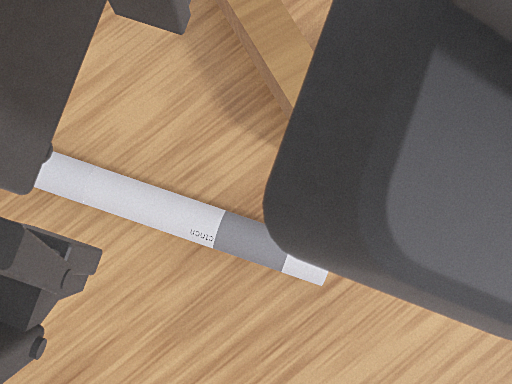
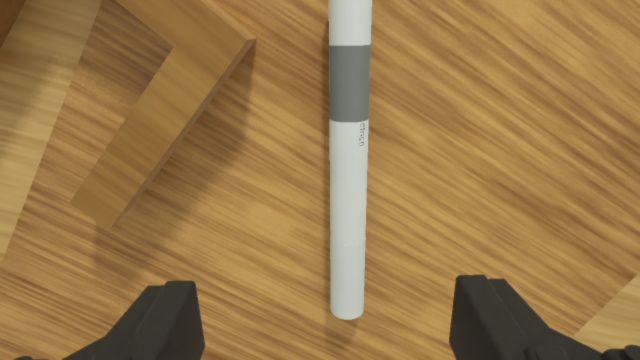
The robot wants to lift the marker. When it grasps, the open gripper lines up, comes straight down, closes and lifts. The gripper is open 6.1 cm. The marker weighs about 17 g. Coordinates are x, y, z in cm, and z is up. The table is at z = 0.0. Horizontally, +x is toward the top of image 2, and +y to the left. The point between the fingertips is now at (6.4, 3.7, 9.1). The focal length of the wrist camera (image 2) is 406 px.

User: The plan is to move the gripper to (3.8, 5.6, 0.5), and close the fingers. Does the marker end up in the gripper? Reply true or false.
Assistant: false
